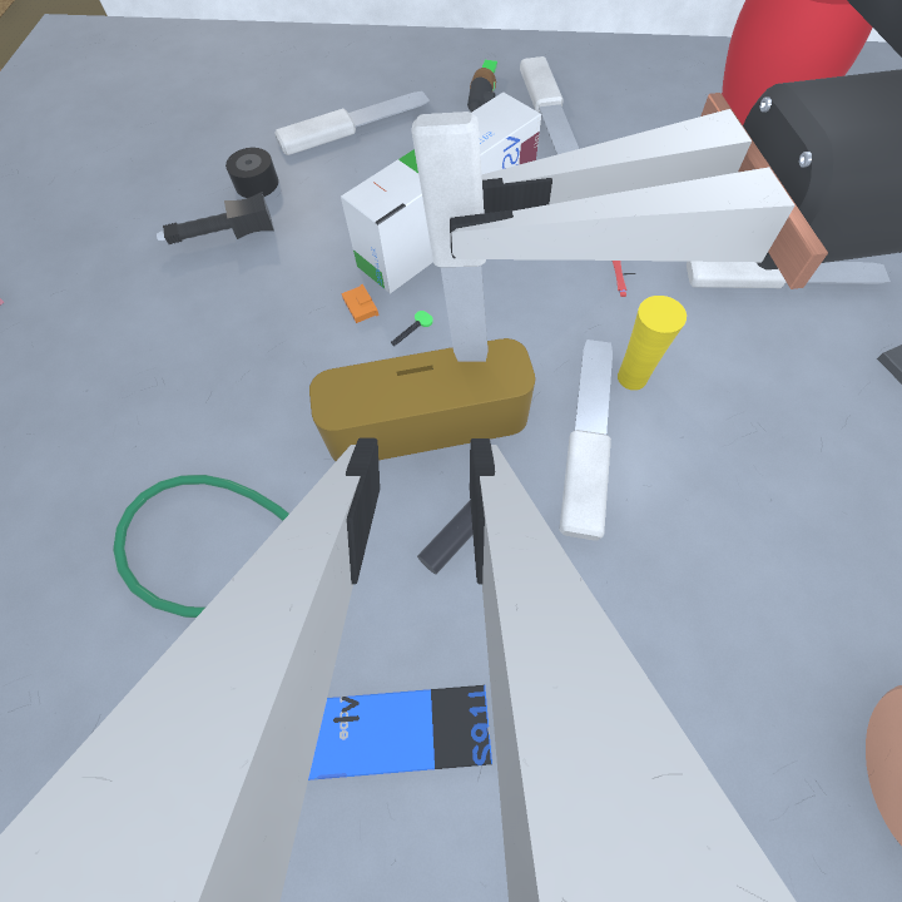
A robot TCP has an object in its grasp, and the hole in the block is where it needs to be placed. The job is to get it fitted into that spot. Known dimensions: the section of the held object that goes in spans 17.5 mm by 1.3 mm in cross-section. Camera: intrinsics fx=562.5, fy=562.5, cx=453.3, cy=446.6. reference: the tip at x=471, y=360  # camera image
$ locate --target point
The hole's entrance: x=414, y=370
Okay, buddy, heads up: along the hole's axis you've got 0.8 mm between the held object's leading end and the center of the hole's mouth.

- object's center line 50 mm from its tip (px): x=463, y=288
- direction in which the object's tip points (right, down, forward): [0.10, 0.51, 0.85]
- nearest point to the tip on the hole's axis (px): x=414, y=369
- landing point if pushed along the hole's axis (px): x=471, y=361
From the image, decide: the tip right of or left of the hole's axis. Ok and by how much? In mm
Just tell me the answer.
right, 30 mm
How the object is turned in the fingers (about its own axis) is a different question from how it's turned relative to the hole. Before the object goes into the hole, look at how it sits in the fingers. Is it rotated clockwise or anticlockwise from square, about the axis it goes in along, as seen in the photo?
It's rotated clockwise from square.
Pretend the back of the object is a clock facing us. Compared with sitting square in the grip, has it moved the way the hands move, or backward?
It has moved the way the hands move, 13°.
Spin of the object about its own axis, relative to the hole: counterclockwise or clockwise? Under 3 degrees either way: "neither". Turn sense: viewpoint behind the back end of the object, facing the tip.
clockwise
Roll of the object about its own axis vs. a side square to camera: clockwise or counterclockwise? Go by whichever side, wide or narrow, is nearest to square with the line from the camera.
clockwise
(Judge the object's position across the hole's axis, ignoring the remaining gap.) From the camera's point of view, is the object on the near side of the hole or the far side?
The far side.
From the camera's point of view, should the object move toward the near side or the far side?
Toward the near side.
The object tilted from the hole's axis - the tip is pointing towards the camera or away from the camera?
towards
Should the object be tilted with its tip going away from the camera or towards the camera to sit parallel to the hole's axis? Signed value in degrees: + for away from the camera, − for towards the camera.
5
